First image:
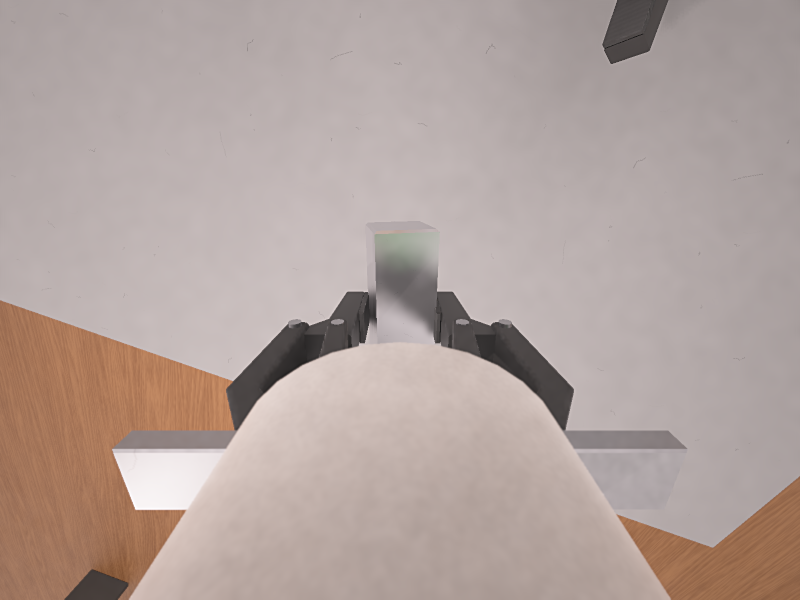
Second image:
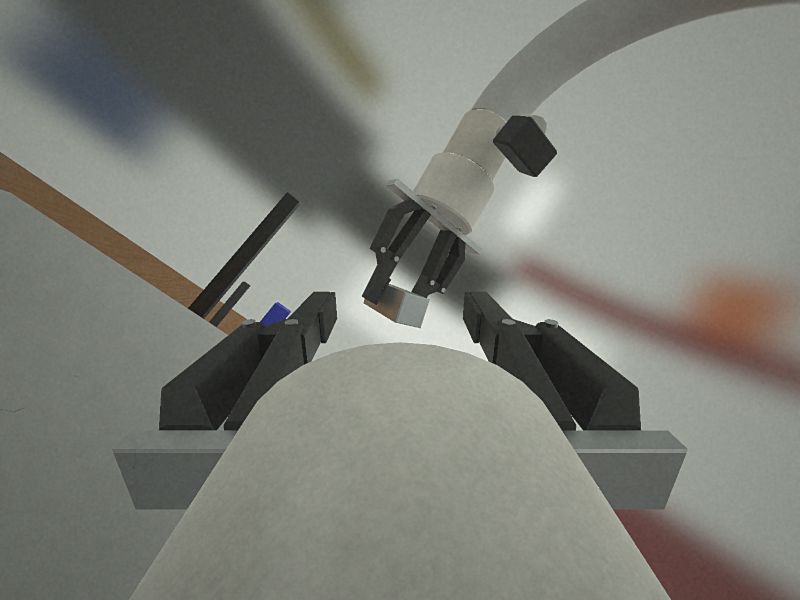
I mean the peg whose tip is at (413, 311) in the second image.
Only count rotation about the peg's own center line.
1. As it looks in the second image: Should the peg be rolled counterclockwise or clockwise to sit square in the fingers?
clockwise
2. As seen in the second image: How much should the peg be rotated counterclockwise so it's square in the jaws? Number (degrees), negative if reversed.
-13
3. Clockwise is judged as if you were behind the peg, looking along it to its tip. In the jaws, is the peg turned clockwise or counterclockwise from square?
clockwise
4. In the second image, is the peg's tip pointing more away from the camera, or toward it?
toward
